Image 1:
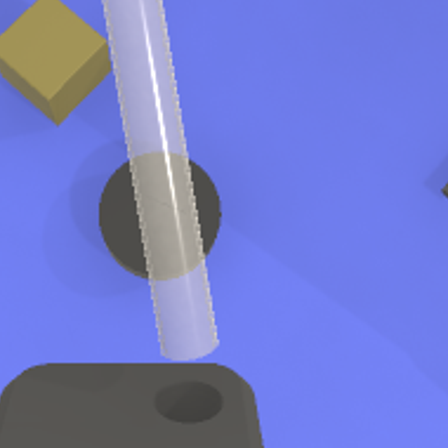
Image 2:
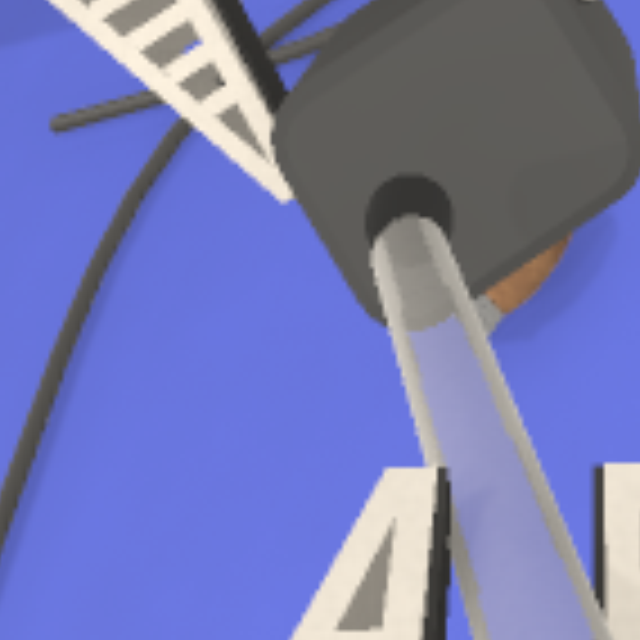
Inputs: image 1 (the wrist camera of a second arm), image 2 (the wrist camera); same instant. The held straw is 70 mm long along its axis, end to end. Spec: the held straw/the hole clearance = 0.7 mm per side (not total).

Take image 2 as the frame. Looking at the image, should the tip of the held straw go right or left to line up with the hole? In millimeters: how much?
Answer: 0.9 mm left

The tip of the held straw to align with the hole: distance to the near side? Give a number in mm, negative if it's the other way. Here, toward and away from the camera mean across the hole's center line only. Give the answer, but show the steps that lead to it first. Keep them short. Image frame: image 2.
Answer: Image 2: tip at (410, 255), hole at (409, 220)
Image 1: tip at (189, 346), hole at (188, 400)
Let g be the gap along the axis, d the offset away from image 2's camera, and s the offset to the right in image 2
s ≈ 0.9 mm
In image 2 it looks 2.4 mm out along the axis: 0.29 g + 0.96 d - 0.01 s = 2.4
In image 1 it looks 5.2 mm out along the axis: 0.83 g + 0.37 d + 0.42 s = 5.2
Solving: g = 5.4 mm, d = 0.9 mm
Final answer: 0.9
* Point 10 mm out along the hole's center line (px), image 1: (189, 312)
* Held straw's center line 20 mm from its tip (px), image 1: (159, 161)
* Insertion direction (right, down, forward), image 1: [-0.02, 0.99, 0.16]
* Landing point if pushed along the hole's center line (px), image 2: (416, 234)
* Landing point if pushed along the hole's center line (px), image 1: (188, 393)

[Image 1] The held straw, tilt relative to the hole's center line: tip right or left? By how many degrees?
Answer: 10 degrees right

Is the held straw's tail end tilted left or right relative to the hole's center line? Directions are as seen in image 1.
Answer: Left
